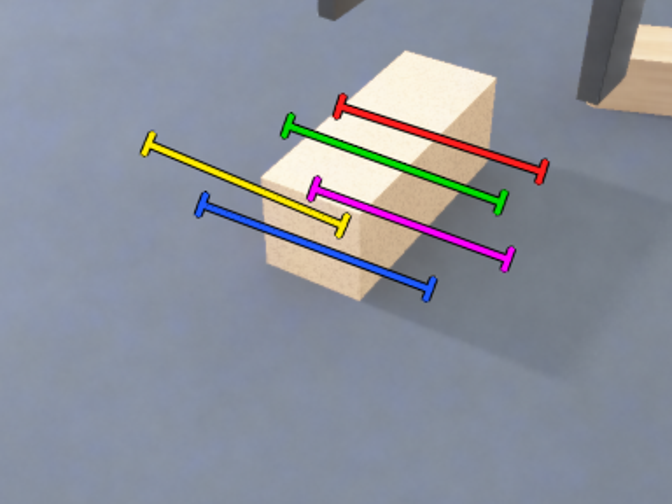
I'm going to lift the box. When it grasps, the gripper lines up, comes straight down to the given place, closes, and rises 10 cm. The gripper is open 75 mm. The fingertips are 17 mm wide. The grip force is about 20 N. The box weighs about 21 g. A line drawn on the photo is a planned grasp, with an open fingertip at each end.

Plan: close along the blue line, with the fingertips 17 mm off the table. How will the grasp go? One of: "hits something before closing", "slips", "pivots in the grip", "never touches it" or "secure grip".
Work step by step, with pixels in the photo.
Open fingertips: [202, 204] and [429, 289]
Way in: clear.
The fingers overlap it by 14 mm from their tips.
Width at the pads: 31 mm
Once gripped, the pads press on it head-on.
Weight: about 21 g
Center of mass: [383, 168], 40 mm horizontally from the middle of where it's gripped
The pads can hold that.
Answer: secure grip
